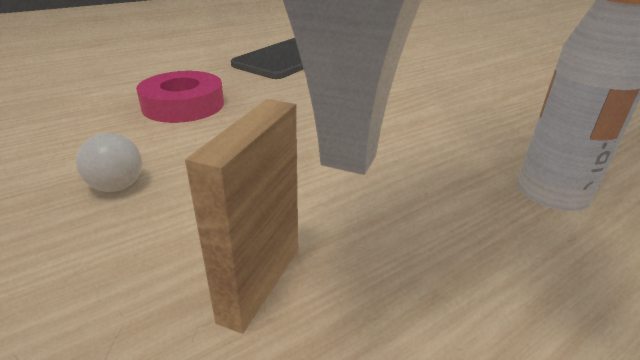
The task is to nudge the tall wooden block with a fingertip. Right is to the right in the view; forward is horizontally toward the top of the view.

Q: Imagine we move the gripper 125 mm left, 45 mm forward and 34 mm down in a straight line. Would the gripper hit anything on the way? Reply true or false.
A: true
